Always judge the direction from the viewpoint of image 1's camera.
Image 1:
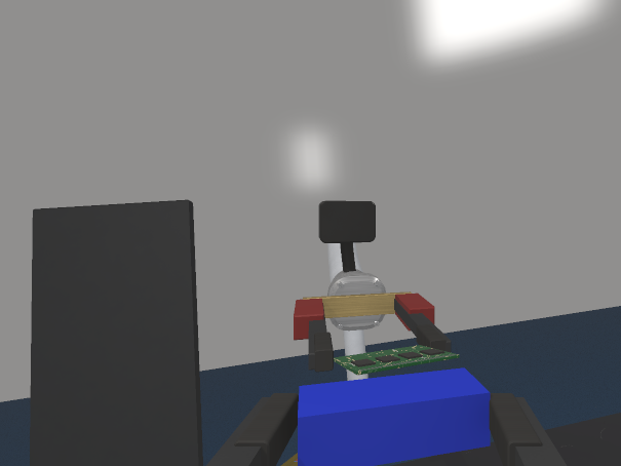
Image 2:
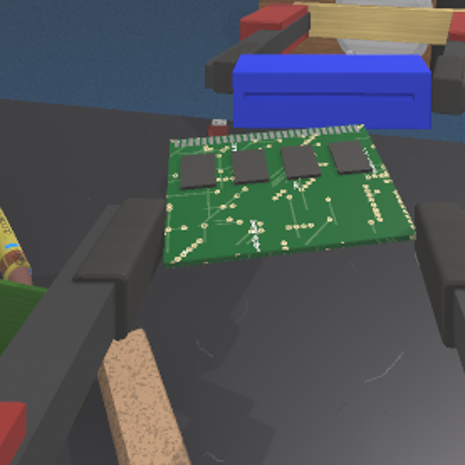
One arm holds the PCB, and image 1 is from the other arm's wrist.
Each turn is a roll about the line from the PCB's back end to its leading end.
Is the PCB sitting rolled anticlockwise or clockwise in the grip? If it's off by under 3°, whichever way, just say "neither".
neither
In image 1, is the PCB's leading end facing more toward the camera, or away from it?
toward
